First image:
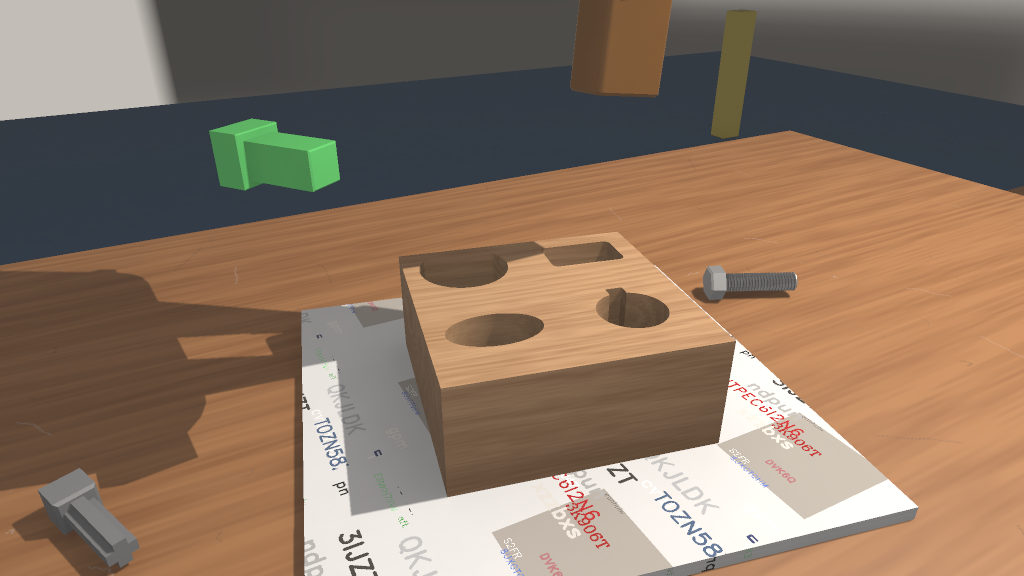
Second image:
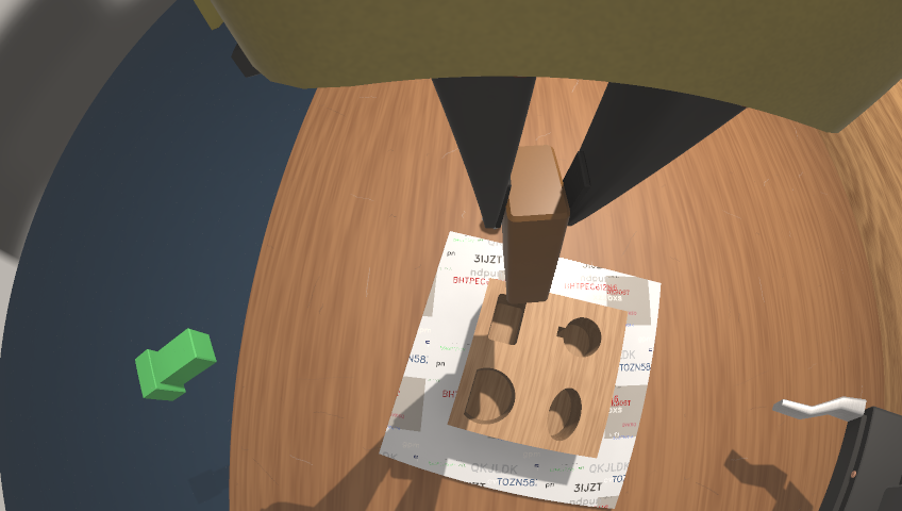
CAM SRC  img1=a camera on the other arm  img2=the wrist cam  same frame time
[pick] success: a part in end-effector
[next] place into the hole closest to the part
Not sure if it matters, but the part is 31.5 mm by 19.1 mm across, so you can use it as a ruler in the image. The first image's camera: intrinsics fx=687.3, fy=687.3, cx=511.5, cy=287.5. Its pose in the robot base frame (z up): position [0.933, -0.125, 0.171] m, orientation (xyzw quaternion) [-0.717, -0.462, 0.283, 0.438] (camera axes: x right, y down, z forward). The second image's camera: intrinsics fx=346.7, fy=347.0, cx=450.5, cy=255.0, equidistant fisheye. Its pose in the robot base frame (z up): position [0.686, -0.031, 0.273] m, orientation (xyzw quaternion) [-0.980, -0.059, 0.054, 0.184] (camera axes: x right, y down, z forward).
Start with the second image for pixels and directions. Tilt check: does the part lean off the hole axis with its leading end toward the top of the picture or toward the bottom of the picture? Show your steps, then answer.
Leading end at (524, 273)
50 mm back along its center line: (530, 210)
If it were straight, that would be at (540, 226)
The difference has a component of 17.2 px toward the top of the picture
At about 2.55 px/mm, that's 17.2 / 2.55 = 6.7 mm
Its rear end leans asin(6.7 / 50) = 8° that way, so its leading end points toward the bottom of the picture
So: Down
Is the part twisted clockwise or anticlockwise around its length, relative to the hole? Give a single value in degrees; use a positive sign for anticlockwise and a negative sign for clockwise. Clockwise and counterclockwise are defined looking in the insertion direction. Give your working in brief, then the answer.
Across its leading end, its midline runs from (507, 274) to (541, 271)
Matched to the hole, that would run from (507, 269) to (541, 276)
So it's rolled about 18° anticlockwise
So: 18
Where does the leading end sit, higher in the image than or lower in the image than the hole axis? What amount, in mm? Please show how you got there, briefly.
Leading end at (524, 273), hole at (507, 319)
Gap along the axis ≈ 67.3 mm
Pushed straight in, it lands at (512, 305)
Its miss has a component of 13.2 px toward the top of the picture
Scale that way ≈ 1.48 px/mm
Offset = 13.2 / 1.48 = 8.9 mm
So: Higher, 8.9 mm
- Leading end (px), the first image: (614, 94)
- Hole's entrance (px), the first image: (581, 253)
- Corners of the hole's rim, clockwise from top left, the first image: (539, 248), (607, 240), (625, 258), (554, 267)
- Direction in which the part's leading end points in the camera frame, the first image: [-0.08, 0.94, 0.34]
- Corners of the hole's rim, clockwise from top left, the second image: (499, 292), (527, 299), (515, 346), (486, 338)
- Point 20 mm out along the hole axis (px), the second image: (509, 312)
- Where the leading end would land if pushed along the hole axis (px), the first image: (603, 252)
